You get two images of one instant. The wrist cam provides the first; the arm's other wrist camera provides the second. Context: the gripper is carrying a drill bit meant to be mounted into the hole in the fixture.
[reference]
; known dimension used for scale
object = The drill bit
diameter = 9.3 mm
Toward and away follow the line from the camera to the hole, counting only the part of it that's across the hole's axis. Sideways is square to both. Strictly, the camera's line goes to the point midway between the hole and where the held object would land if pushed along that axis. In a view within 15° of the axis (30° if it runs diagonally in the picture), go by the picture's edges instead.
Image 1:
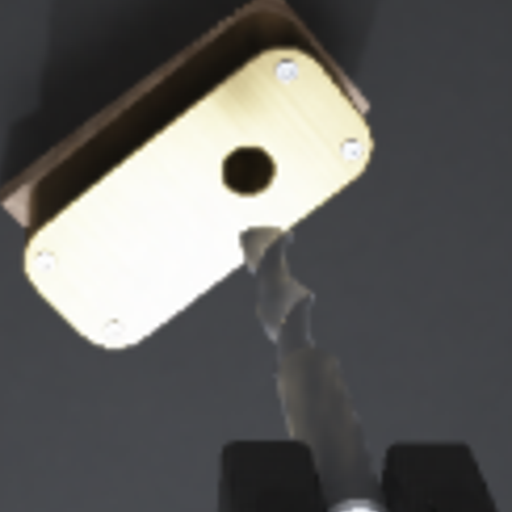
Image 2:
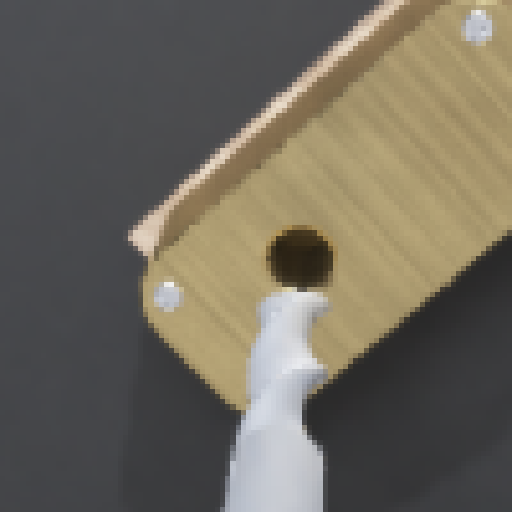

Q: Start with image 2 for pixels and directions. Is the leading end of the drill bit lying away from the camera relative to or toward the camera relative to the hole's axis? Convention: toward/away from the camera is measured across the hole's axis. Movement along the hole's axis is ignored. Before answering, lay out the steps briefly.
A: Image 2: leading end at (294, 307), hole at (300, 261)
Image 1: leading end at (264, 236), hole at (248, 171)
Let g be the gap along the axis, d the offset away from image 2's camera, and s the offset to the right in image 2
s ≈ -0.1 mm
In image 2 it looks 5.9 mm out along the axis: 0.31 g + 0.95 d = 5.9
In image 1 it looks 11.4 mm out along the axis: 0.38 g - 0.82 d - 0.42 s = 11.4
Solving: g = 25.4 mm, d = -2.1 mm
Answer: toward
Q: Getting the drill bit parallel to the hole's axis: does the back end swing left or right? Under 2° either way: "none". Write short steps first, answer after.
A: Leading end at (294, 307)
50 mm back along its center line: (277, 473)
If it were straight, that would be at (277, 473)
The difference has a component of 0.0 px left
At about 10.02 px/mm, that's 0.0 / 10.02 = 0.0 mm
Its back end leans asin(0.0 / 50) = 0° that way
Answer: none
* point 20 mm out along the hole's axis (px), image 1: (262, 212)
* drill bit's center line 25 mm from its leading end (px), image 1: (285, 300)
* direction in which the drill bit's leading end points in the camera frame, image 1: [0.00, -0.57, 0.82]
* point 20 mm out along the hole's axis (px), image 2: (295, 307)
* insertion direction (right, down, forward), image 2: [0.00, -0.27, 0.96]
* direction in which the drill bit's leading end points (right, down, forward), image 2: [0.00, -0.27, 0.96]
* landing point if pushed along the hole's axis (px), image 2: (301, 247)
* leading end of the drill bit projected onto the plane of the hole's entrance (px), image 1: (247, 181)
